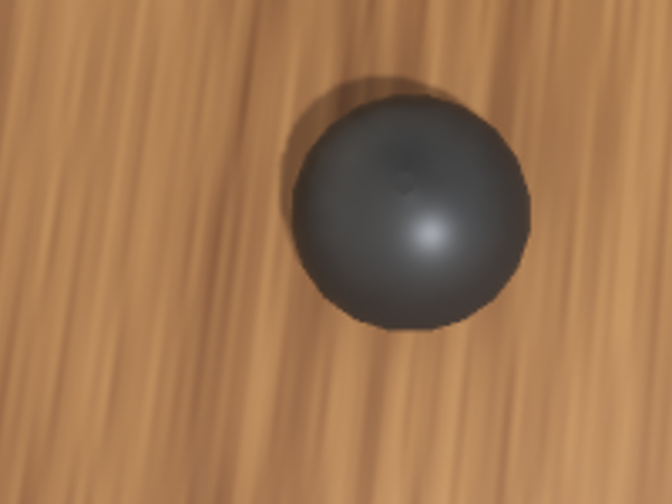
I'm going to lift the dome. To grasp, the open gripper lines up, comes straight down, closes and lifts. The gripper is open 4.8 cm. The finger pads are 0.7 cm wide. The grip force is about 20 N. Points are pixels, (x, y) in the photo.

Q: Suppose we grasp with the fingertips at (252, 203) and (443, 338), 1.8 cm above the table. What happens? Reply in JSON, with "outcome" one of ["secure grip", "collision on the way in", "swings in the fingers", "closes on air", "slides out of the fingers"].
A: {"outcome": "slides out of the fingers"}
